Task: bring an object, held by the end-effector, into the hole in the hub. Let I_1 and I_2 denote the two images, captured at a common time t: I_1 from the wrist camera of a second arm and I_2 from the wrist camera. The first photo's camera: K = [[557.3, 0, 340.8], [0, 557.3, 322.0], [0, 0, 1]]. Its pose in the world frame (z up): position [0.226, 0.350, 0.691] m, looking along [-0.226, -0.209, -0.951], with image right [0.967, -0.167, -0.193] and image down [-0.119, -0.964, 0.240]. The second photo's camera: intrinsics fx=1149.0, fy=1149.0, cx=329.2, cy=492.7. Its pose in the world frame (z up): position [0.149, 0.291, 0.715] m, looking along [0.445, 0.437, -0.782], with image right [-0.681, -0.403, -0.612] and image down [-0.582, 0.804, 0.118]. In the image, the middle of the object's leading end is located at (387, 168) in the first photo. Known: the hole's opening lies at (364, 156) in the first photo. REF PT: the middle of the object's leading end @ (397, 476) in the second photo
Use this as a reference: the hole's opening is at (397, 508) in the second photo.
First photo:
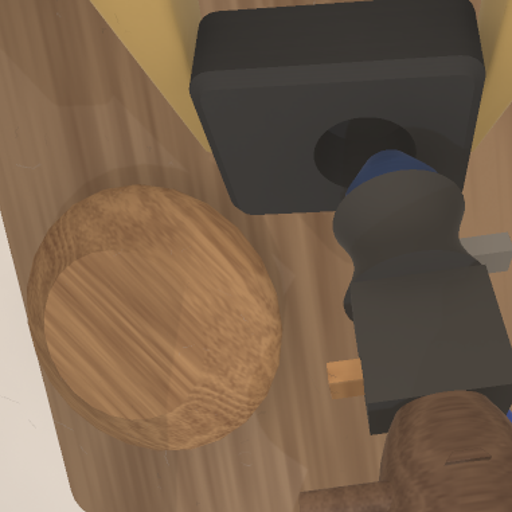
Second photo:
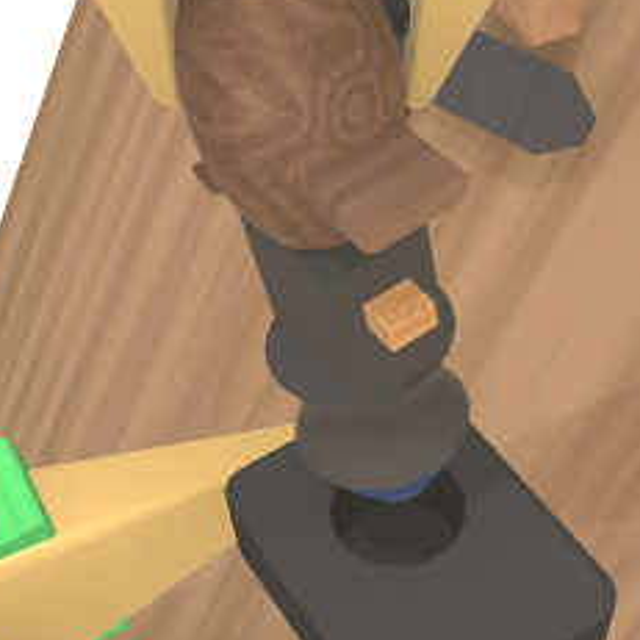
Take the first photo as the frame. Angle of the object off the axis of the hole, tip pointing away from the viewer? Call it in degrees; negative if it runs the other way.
5
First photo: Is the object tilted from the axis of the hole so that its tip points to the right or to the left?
Left
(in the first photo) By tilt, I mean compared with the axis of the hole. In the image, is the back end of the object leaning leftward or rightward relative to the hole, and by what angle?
Rightward, 7°
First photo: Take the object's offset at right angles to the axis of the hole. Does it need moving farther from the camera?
No.
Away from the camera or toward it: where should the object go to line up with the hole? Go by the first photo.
Toward it
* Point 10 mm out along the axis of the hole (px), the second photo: (396, 466)
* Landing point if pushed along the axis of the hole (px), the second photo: (397, 479)
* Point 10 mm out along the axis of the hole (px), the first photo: (366, 201)
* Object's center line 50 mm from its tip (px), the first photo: (444, 425)
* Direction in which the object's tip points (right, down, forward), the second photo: [0.21, 0.58, 0.79]
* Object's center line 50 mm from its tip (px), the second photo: (320, 189)
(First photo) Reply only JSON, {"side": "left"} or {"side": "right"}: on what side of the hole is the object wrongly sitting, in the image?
{"side": "right"}
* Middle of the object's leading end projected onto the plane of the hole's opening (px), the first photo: (386, 165)
